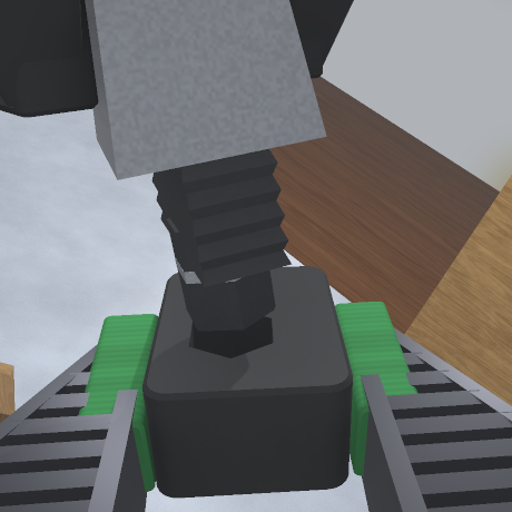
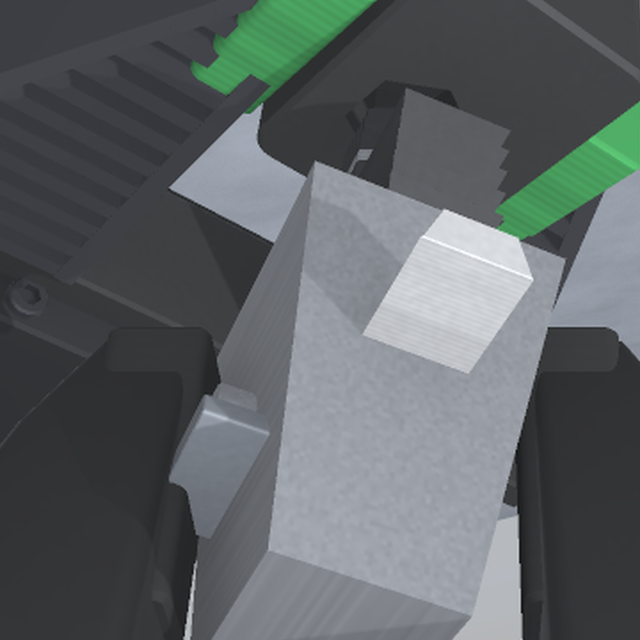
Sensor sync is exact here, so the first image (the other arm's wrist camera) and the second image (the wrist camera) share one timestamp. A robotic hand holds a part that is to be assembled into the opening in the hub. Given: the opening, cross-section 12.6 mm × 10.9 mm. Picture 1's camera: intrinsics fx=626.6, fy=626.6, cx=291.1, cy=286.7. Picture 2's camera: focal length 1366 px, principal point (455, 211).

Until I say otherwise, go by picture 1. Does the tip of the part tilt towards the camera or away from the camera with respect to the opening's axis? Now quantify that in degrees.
Towards, 4°
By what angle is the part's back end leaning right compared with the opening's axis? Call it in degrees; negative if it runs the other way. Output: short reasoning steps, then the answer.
Tip at (231, 311)
30 mm back along its center line: (185, 74)
If it were straight, that would be at (216, 74)
The difference has a component of 30.7 px left
At about 9.11 px/mm, that's 30.7 / 9.11 = 3.4 mm
Its back end leans asin(3.4 / 30) = 7° that way, so its tip points right
So: -7
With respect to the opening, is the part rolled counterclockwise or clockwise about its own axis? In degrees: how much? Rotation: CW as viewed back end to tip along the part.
Counterclockwise, 17°
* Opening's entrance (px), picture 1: (231, 331)
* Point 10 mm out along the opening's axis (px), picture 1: (227, 264)
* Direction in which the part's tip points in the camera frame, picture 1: [0.13, 0.90, 0.41]
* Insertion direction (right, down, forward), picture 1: [0.01, 0.88, 0.47]
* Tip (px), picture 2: (407, 148)
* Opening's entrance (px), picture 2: (408, 125)
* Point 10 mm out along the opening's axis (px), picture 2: (403, 200)
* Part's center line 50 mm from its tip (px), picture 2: (332, 595)
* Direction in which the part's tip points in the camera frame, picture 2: [0.08, -0.65, 0.76]
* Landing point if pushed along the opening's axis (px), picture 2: (409, 126)
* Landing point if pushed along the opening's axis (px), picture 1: (232, 332)
